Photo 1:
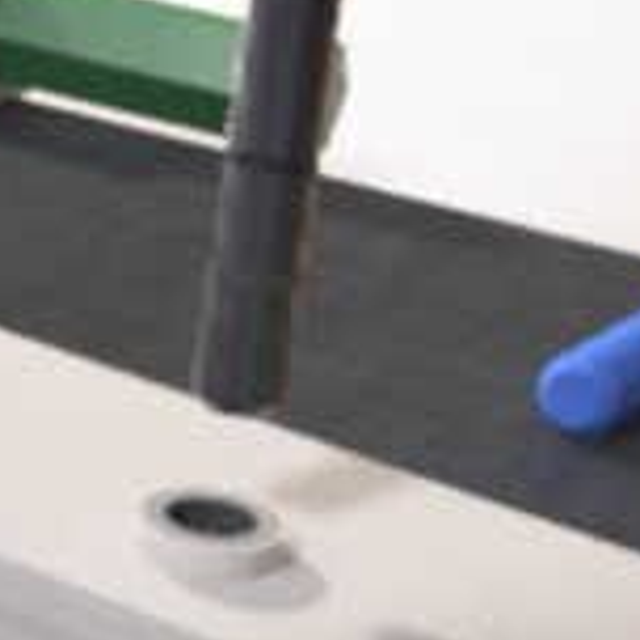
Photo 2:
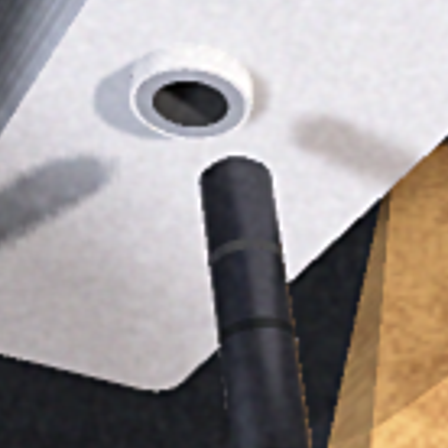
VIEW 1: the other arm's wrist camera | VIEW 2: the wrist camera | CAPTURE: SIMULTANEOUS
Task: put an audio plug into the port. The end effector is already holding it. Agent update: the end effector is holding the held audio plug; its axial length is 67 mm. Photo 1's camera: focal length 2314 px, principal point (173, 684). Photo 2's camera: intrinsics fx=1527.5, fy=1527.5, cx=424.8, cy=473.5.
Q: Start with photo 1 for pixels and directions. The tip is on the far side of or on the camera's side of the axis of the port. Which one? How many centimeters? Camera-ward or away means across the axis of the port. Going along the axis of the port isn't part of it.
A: 0.4 cm to the far side

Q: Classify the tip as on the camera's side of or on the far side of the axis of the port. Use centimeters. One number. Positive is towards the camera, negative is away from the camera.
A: -0.4

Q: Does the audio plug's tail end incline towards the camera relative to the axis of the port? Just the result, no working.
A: No

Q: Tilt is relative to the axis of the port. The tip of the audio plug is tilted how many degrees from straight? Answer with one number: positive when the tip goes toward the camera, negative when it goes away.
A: +8°
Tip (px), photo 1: (236, 410)
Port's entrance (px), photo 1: (211, 517)
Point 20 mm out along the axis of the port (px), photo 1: (253, 233)
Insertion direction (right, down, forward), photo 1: [-0.13, 0.88, 0.46]
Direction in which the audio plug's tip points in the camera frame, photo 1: [-0.13, 0.93, 0.33]
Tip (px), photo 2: (234, 170)
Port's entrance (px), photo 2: (190, 104)
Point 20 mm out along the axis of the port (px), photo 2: (180, 302)
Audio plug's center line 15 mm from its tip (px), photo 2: (254, 320)
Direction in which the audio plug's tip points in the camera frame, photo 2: [-0.16, -0.91, 0.39]
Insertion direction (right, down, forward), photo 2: [-0.02, -0.92, 0.40]
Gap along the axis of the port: 0.6 cm
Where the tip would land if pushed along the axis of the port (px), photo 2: (236, 110)
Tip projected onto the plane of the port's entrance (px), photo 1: (223, 496)
